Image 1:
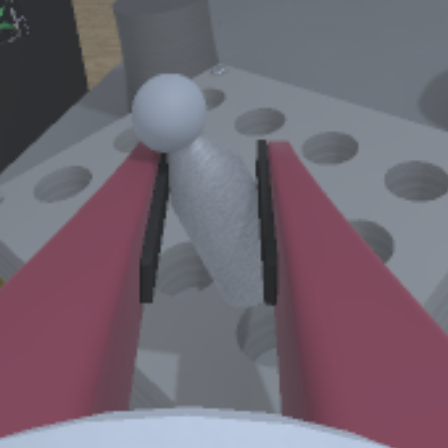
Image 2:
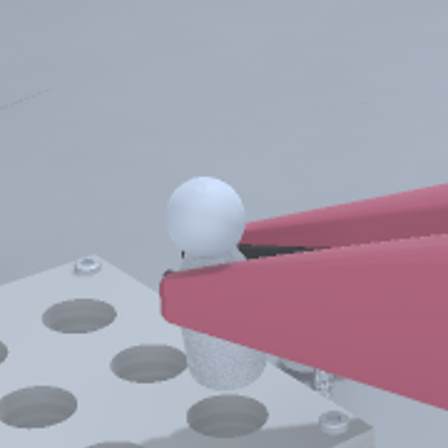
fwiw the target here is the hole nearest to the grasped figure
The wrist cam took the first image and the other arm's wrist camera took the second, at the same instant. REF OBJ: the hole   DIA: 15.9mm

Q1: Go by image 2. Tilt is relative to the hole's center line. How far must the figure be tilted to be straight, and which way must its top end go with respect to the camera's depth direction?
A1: 18.2 degrees, top end away from the camera

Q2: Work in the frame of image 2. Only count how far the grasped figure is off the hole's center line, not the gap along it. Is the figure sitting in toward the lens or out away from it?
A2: in

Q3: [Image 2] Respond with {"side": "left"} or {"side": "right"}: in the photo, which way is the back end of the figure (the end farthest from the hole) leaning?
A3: {"side": "left"}
